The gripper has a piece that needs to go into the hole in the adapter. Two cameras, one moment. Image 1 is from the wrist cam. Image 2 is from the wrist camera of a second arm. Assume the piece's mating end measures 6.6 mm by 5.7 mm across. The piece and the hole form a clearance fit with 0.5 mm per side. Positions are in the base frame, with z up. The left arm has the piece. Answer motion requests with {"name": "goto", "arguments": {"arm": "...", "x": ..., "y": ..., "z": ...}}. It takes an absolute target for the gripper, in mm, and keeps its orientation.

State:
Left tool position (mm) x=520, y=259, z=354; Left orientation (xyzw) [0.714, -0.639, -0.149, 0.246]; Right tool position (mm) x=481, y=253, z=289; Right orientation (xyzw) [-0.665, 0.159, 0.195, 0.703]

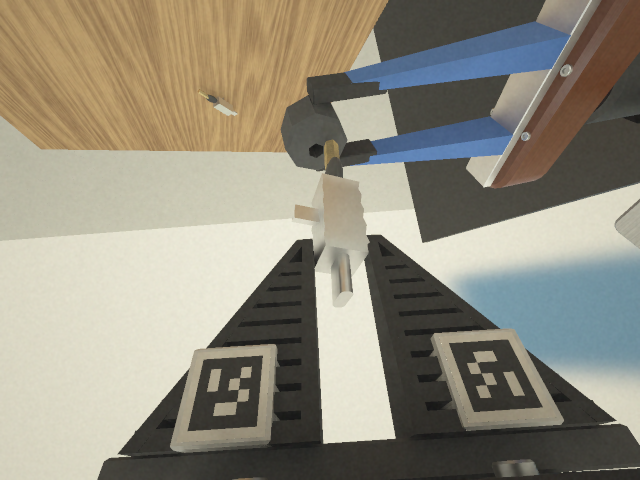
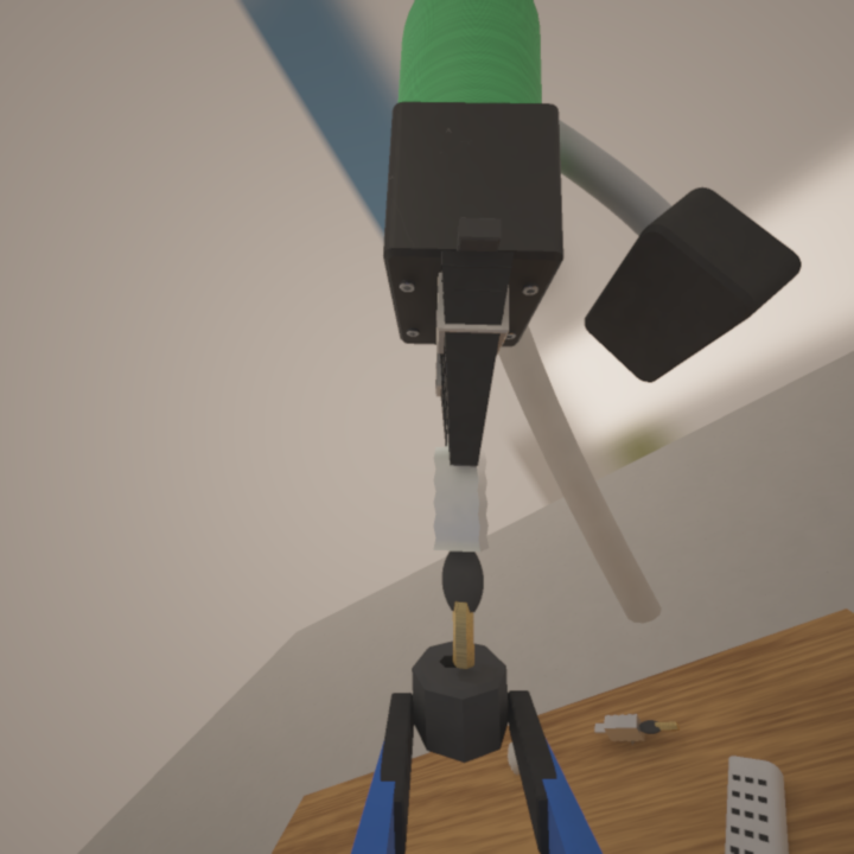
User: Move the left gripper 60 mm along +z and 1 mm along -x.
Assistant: {"name": "goto", "arguments": {"arm": "left", "x": 519, "y": 259, "z": 414}}
